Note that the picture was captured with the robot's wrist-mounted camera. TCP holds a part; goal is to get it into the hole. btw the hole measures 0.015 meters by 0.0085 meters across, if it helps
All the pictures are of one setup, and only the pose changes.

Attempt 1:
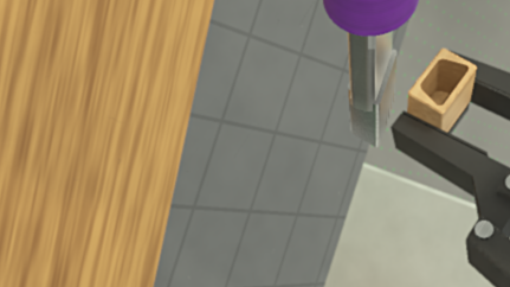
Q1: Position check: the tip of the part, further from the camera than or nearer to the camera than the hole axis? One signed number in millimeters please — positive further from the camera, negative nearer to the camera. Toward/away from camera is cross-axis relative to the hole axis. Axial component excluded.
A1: -23.9
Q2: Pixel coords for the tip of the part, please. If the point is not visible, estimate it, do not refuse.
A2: (371, 118)
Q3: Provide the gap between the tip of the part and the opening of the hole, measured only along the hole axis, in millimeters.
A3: 20.0 mm

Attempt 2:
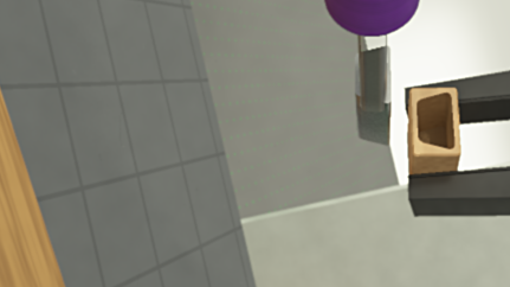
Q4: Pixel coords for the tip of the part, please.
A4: (373, 119)
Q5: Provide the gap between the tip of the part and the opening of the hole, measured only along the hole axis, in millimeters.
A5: 0.2 mm

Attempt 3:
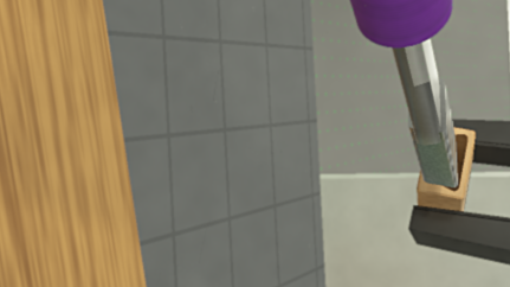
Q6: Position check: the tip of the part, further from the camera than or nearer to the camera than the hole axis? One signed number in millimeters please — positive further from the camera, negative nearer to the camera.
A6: -5.9
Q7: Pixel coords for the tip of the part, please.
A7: (440, 162)
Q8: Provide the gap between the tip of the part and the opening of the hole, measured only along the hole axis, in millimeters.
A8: 11.9 mm

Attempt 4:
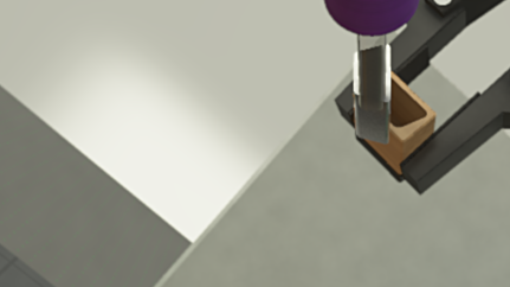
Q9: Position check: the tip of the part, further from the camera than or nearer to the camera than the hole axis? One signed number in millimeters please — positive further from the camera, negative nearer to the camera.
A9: -4.4
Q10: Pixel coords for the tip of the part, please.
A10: (372, 117)
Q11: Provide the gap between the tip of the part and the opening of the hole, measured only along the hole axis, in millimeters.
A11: 0.8 mm

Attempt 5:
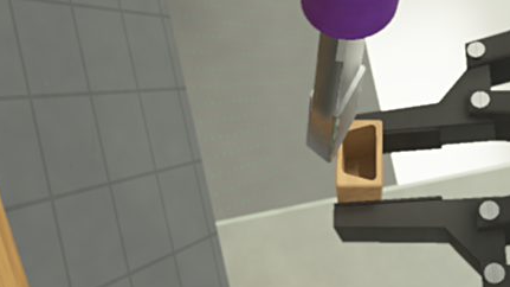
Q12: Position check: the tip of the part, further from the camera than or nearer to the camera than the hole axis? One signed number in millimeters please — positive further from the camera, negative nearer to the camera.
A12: -0.5
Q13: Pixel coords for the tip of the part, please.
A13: (328, 134)
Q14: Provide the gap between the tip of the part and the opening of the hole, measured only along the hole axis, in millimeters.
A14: 11.8 mm

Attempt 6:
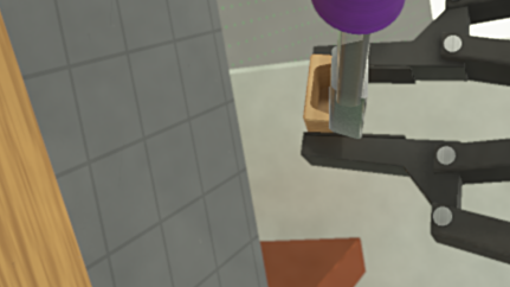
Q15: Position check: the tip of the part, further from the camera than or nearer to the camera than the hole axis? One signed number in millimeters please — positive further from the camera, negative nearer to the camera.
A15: -11.0
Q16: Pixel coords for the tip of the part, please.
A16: (345, 112)
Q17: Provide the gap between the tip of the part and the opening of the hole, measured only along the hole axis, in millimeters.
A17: 12.1 mm

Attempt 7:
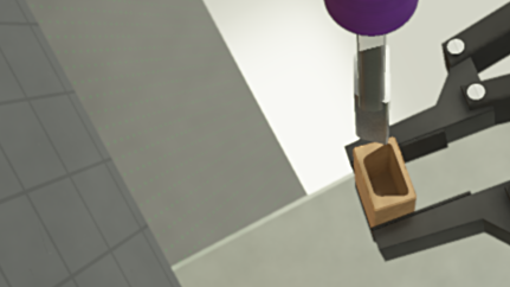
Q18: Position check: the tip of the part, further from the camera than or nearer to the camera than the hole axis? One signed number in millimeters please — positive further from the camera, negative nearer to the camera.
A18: +5.4
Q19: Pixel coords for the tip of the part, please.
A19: (371, 118)
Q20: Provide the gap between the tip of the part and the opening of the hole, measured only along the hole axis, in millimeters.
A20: 18.5 mm

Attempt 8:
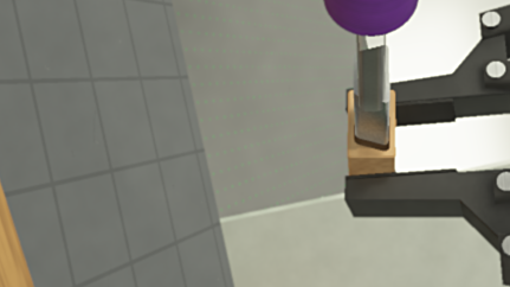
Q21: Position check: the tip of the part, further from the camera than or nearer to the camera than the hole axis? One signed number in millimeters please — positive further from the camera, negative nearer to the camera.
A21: 0.0
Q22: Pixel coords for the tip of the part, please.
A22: (371, 118)
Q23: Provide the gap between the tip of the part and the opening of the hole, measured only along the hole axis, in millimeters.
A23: 2.0 mm
